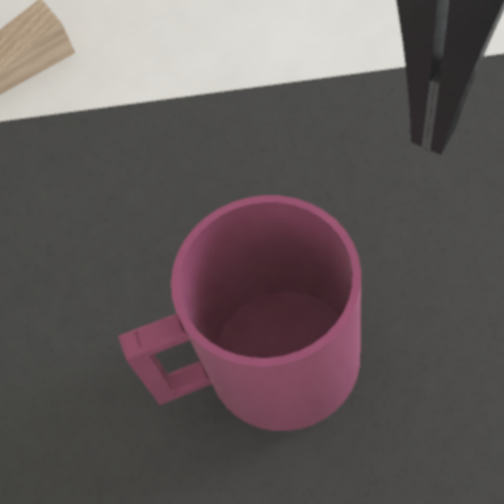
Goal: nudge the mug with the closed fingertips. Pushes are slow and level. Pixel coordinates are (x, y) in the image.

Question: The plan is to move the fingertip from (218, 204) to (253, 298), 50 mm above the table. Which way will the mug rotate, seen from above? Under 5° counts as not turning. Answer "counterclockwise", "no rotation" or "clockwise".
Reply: no rotation
